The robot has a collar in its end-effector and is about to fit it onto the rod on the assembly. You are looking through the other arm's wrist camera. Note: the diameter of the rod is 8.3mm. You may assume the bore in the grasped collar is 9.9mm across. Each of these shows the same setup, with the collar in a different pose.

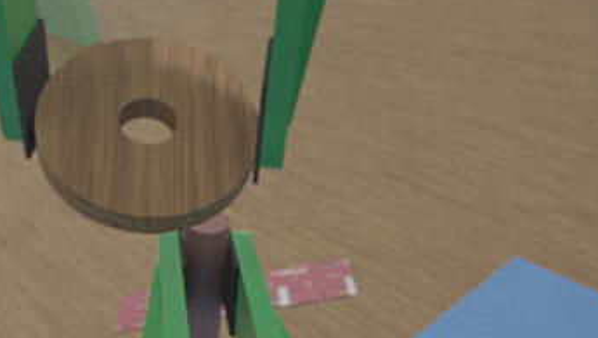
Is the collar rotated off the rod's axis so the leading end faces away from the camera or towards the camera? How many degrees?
Away, 25°
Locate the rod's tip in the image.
[207, 220]

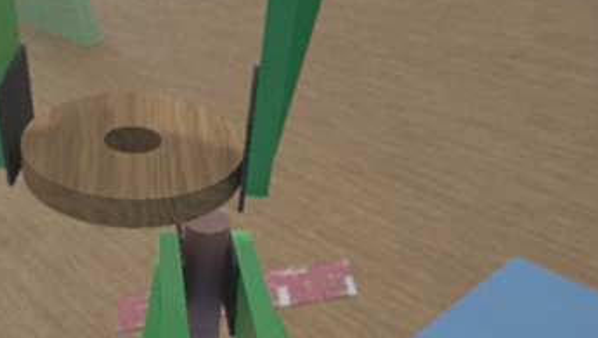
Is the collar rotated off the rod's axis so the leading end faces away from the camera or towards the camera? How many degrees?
0°
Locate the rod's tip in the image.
[207, 220]

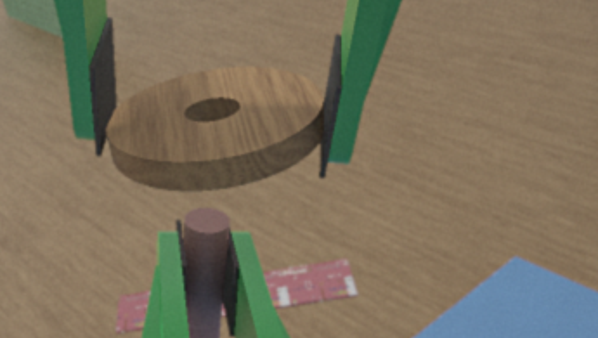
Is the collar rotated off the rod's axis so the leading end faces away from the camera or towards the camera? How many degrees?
Towards, 1°
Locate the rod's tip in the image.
[207, 220]

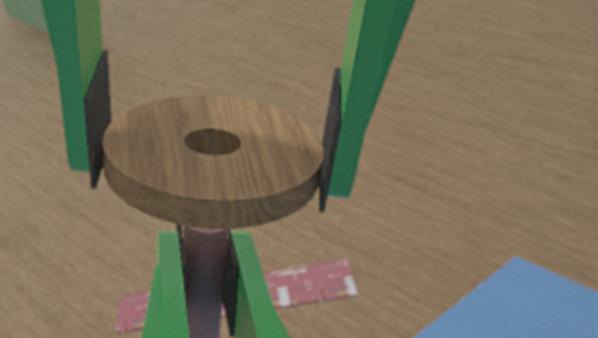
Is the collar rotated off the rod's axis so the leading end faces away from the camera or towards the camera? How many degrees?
0°
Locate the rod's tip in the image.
[207, 220]

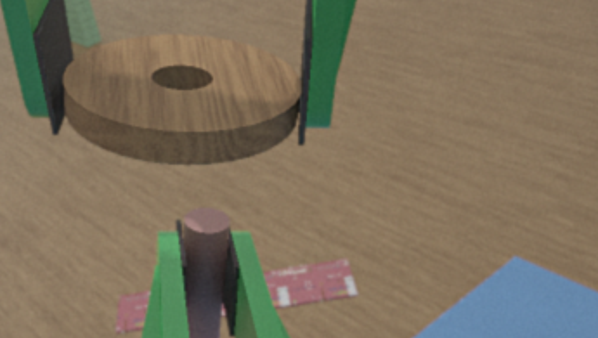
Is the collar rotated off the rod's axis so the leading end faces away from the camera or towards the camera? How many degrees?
0°
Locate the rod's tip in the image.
[207, 220]

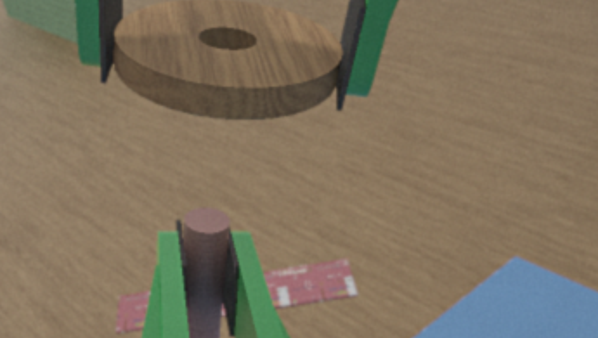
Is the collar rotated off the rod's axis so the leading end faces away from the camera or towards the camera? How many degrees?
Away, 1°
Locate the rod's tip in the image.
[207, 220]

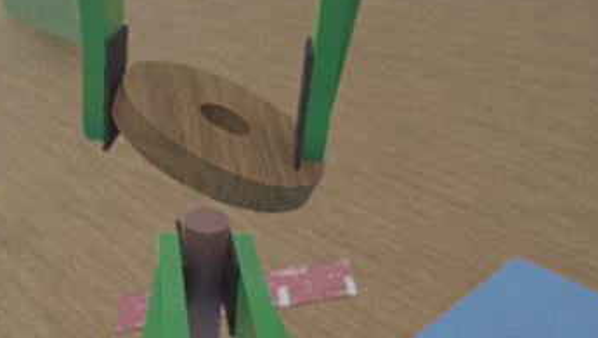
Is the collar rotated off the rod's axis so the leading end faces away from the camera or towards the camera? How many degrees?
Towards, 3°
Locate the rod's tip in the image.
[207, 220]

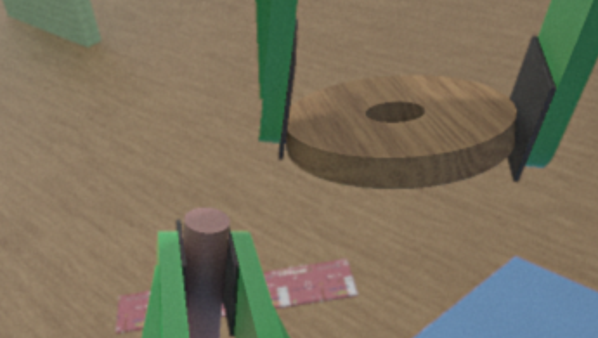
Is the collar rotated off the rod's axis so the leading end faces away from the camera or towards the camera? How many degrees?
Towards, 4°
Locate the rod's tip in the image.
[207, 220]
